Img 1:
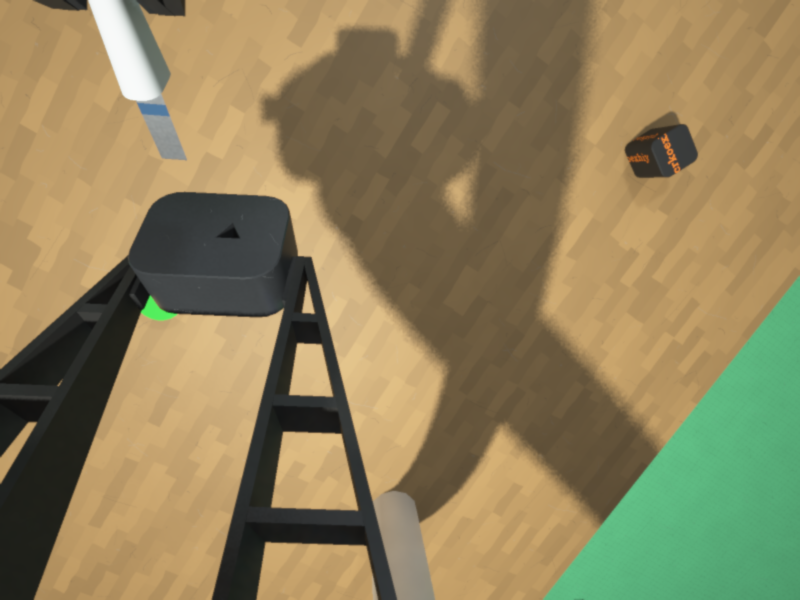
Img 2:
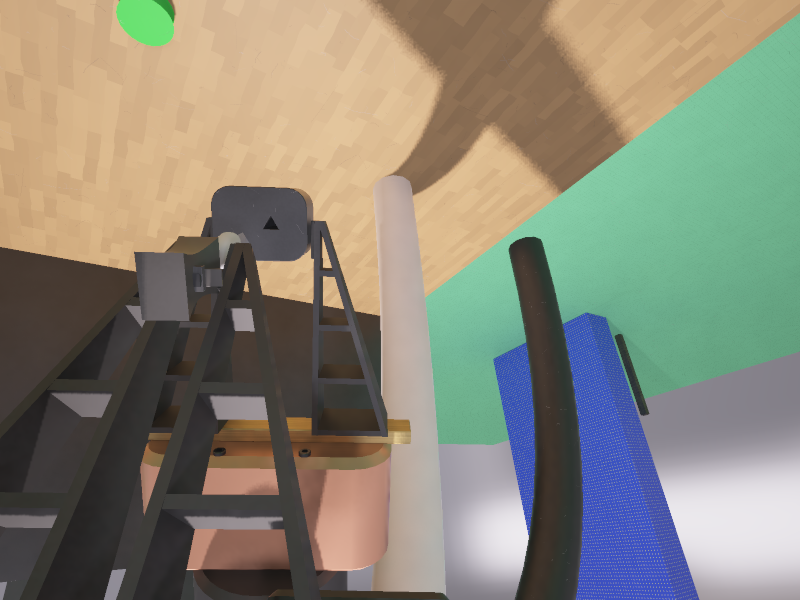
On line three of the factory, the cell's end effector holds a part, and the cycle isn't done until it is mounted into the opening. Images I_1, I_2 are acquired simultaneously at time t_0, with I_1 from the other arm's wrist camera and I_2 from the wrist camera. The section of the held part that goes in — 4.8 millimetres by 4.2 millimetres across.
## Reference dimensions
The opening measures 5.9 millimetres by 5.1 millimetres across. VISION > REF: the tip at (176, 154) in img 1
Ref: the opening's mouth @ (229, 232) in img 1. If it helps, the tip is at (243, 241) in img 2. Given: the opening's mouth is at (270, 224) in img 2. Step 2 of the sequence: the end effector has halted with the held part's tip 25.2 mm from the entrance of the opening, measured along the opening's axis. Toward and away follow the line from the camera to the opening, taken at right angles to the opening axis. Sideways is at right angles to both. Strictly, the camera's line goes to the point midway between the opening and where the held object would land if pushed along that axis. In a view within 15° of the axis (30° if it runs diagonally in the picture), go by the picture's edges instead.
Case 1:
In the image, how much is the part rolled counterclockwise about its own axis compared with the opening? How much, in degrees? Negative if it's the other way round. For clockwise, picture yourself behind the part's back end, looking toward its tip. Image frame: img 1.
0
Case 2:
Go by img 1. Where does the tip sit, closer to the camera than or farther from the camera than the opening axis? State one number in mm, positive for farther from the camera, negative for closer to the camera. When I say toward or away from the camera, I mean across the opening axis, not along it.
-1.7
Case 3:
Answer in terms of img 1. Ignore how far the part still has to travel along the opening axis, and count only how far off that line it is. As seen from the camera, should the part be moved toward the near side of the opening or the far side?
far
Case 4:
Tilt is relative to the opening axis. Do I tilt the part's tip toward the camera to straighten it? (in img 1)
Yes.
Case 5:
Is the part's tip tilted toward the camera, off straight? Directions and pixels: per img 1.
No.
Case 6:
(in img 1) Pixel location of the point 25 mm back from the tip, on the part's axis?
(121, 20)
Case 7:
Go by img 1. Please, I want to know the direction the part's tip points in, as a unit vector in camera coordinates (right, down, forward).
[-0.07, 0.54, 0.84]
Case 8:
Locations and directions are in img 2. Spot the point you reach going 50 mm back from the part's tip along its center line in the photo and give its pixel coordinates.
(183, 274)
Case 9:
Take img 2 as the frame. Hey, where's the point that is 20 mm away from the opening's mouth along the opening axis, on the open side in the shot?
(256, 228)
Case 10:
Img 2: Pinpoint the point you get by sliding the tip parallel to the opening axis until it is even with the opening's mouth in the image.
(263, 233)
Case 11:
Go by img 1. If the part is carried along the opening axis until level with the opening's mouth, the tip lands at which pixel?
(213, 242)
